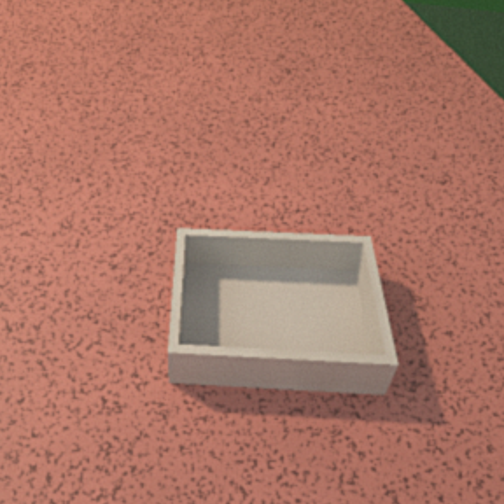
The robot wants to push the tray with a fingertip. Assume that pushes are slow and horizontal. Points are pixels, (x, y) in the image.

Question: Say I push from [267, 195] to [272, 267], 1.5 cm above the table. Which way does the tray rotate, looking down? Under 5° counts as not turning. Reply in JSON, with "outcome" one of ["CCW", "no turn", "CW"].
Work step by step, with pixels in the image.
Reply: In the image, it goes mostly down.
The center of mass is at [273, 310]. Projected to the push's height, it's at [274, 302].
The push's line passes through the center of mass.
Pushing down, through the center of mass, slides it with almost no turn.
Answer: {"outcome": "no turn"}
